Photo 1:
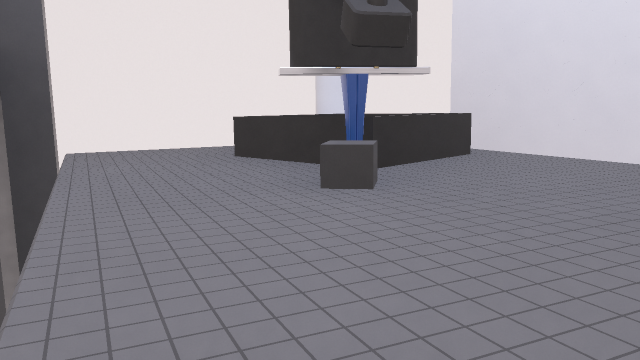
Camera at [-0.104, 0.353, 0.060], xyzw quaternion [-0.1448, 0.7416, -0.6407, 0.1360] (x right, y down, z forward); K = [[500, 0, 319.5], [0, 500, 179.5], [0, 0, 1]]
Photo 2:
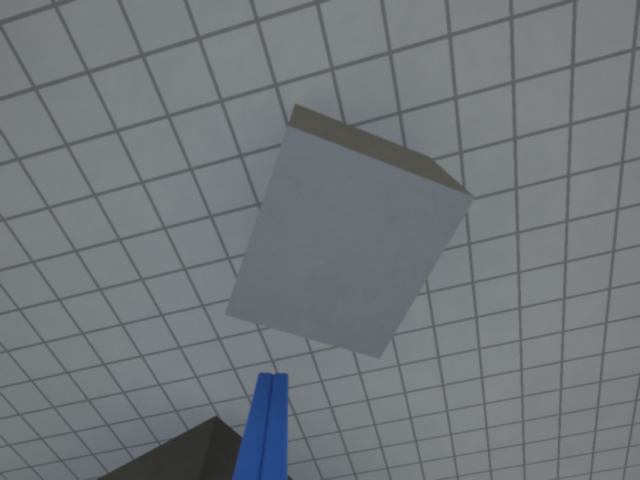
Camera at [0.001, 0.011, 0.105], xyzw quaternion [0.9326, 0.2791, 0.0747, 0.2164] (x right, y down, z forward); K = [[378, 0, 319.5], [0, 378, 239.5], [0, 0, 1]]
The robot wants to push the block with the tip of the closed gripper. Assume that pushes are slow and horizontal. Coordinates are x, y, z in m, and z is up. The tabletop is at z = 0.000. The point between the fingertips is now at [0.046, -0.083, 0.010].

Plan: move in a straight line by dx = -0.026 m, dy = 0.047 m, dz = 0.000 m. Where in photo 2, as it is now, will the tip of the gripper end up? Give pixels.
[277, 247]

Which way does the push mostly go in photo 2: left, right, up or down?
up

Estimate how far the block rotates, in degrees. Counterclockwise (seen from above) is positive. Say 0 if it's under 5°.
-21

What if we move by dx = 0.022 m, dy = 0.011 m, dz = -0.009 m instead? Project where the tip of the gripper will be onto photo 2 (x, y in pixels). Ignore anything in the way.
[341, 372]
